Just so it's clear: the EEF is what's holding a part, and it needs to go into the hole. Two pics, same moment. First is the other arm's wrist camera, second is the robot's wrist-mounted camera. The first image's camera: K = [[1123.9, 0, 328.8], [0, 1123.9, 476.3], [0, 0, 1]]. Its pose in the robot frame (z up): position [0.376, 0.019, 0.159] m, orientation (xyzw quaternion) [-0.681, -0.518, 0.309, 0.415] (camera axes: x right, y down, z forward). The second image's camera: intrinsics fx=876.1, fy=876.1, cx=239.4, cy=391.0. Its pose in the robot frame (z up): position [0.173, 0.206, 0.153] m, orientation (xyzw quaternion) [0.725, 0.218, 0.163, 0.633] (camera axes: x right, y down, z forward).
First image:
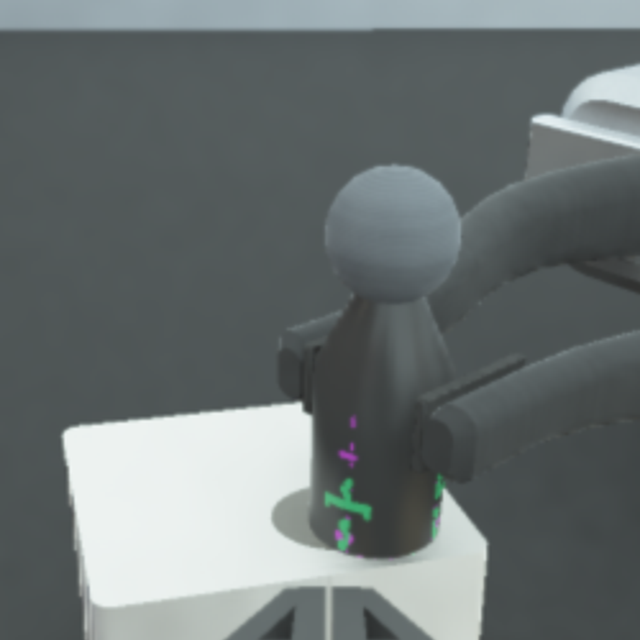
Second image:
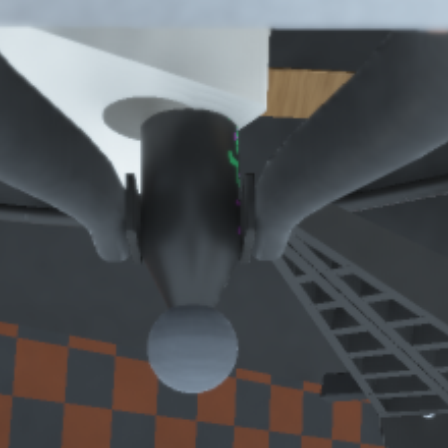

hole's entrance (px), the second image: [153, 121]
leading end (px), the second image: [189, 128]
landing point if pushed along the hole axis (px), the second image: [189, 122]
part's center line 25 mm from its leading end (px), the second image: [191, 255]
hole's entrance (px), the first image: [337, 515]
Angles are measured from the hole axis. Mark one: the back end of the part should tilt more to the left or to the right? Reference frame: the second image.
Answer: left
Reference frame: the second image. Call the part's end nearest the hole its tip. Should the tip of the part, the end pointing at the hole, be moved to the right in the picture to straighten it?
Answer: Yes
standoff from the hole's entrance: 1.3 mm
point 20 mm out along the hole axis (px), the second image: [148, 221]
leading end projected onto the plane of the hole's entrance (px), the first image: [373, 531]
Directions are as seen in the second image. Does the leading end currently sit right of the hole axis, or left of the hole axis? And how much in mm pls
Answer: 6.8 mm right
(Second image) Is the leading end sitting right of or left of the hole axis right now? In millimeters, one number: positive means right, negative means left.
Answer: 6.8
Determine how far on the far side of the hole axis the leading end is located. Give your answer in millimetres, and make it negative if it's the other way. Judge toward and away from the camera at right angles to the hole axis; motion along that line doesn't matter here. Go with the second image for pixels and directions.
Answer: -0.8
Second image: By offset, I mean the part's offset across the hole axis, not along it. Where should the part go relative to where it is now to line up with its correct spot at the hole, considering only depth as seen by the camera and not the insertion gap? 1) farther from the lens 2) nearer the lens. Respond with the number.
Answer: 1
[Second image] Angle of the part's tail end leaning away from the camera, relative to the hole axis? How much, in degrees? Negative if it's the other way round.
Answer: 1
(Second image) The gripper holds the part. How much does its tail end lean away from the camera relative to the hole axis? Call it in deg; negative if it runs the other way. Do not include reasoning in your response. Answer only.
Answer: 1
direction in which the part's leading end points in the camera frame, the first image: [-0.03, 0.85, 0.52]
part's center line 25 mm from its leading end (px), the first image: [384, 365]
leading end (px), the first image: [373, 523]
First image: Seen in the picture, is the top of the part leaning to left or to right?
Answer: right
